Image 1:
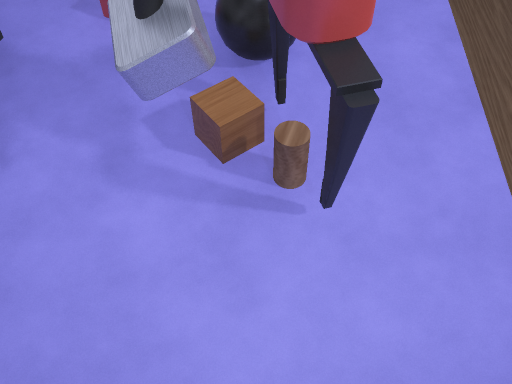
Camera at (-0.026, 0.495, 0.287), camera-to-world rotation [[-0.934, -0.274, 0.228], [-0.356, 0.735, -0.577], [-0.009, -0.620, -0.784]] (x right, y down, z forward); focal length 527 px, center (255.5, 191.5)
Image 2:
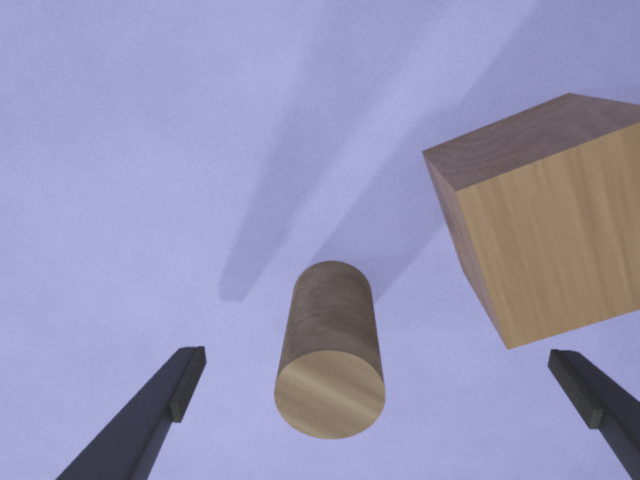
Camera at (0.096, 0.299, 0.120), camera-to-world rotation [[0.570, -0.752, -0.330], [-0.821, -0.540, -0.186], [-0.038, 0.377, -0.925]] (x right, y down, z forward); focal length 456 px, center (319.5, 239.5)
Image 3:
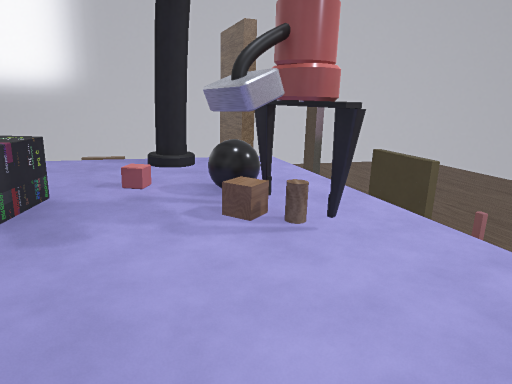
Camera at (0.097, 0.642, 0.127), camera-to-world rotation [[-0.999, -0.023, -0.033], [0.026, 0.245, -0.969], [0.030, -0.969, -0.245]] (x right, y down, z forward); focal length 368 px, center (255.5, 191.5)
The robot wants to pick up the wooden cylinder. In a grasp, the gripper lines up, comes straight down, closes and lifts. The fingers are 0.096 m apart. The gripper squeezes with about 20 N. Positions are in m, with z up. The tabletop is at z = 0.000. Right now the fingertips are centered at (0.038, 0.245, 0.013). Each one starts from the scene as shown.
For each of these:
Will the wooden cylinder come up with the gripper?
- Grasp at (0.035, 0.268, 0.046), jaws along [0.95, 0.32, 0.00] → No
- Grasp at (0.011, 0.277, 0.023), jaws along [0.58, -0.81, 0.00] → No
